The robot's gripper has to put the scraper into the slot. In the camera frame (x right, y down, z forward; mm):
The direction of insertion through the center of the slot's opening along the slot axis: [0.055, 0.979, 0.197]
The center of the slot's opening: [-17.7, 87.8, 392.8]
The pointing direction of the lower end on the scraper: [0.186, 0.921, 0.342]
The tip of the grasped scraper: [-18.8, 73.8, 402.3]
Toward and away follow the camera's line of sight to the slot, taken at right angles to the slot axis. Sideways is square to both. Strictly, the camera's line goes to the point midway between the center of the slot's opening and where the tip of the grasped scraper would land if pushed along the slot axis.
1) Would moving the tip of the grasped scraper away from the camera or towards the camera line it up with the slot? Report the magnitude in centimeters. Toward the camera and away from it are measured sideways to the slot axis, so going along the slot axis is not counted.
1.21 cm towards
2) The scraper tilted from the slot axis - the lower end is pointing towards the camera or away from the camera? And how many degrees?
8.4° away
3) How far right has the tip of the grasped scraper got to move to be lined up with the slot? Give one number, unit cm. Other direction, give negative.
-0.04
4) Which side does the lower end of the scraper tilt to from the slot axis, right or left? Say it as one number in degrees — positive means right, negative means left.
8.2
